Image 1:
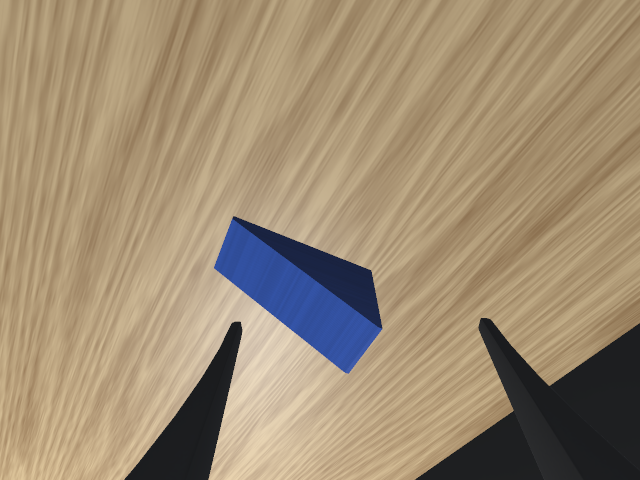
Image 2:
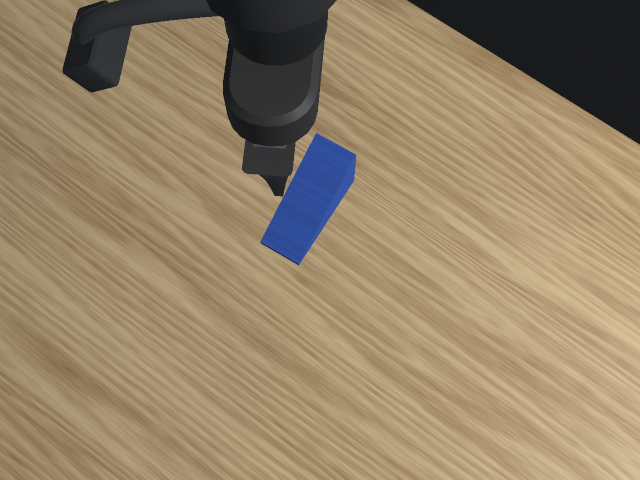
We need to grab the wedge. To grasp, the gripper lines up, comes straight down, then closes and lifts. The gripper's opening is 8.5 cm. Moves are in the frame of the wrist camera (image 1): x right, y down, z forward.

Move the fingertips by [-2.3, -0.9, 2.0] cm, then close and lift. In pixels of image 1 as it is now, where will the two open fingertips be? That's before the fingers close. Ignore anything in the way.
[197, 292] and [401, 288]

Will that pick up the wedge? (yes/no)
no

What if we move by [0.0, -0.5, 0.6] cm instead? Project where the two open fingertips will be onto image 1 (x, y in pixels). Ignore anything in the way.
[245, 310] and [472, 306]

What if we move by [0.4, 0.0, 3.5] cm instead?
[267, 307] and [453, 304]
